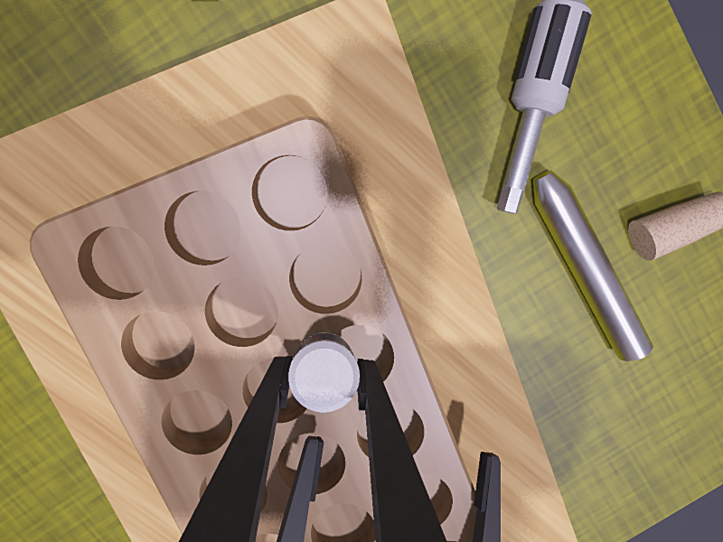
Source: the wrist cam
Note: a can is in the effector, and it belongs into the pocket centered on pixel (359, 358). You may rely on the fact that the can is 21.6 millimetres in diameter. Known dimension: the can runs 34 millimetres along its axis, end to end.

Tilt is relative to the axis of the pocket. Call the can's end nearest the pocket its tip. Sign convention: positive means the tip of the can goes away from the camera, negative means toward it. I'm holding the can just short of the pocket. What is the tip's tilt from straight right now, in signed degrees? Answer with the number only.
13

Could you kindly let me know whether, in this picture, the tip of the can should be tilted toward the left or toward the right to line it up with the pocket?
The tip should be tilted toward the right.

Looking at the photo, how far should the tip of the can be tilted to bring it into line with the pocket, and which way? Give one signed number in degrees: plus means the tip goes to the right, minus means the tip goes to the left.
2°

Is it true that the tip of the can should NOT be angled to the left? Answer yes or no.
yes

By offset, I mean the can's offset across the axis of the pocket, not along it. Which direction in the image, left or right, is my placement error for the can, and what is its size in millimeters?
Left, 13 mm

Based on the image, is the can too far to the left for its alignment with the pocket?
Yes

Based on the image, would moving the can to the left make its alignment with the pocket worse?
Yes
